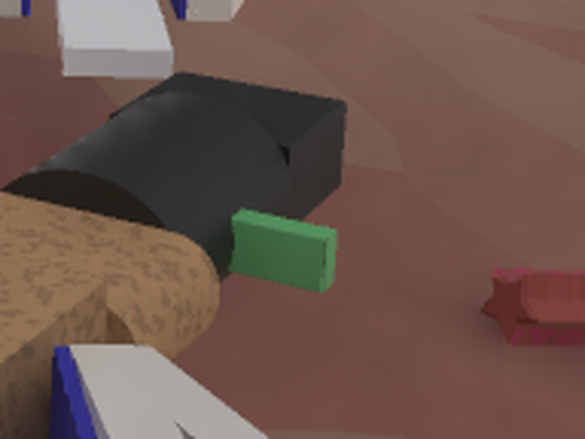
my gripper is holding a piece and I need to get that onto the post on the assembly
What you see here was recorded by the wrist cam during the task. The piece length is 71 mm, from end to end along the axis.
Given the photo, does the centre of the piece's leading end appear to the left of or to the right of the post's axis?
Right
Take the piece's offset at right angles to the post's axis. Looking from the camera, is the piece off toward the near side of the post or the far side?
Far side
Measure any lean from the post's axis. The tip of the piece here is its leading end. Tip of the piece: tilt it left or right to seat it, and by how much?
Left by 27°
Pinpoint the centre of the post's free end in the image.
[118, 63]
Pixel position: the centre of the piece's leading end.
[257, 127]
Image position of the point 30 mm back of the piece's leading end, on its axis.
[79, 262]
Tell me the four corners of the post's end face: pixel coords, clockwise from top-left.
[64, 47], [173, 50], [172, 78], [63, 75]
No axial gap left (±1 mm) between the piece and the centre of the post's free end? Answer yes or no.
No
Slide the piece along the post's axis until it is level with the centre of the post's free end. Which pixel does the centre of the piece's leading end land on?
[238, 83]
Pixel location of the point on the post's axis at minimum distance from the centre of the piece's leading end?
[127, 105]
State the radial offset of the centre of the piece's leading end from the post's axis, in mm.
9.8 mm
